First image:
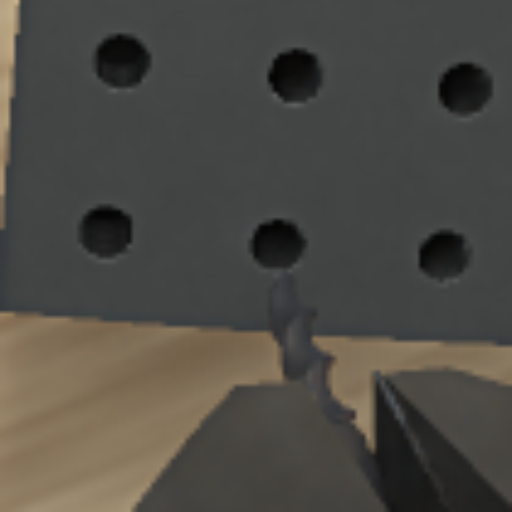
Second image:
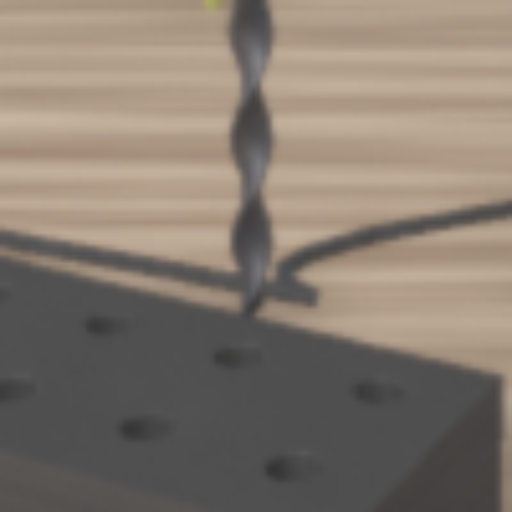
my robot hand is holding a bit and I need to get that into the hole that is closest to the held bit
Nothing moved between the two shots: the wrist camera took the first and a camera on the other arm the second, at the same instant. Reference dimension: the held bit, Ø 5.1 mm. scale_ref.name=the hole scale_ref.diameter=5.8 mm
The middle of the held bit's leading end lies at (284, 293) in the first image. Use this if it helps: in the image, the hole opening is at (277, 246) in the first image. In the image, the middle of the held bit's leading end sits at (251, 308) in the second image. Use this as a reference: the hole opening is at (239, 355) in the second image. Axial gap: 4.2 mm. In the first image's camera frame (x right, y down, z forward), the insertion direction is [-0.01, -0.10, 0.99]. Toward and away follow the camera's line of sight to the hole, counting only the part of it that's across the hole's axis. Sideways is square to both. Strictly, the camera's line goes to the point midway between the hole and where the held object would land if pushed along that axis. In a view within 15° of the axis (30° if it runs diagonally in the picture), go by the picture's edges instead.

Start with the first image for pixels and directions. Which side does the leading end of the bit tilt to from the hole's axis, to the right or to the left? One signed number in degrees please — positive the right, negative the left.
+1.1

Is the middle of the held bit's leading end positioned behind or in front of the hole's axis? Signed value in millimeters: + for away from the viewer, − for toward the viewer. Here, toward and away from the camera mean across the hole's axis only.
+3.9

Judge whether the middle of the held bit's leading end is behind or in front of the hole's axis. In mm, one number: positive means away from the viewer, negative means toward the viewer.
+3.9
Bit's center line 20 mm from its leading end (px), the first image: (308, 364)
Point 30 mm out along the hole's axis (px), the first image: (315, 334)
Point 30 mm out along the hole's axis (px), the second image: (232, 115)
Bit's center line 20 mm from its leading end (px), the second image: (251, 149)
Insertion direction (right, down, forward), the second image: [-0.02, 0.94, 0.33]
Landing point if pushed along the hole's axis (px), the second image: (252, 340)
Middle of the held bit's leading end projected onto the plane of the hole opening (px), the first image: (280, 282)

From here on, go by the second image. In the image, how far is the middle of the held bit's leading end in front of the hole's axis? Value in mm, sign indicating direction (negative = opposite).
-3.8

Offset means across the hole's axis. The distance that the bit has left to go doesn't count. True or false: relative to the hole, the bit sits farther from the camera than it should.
True
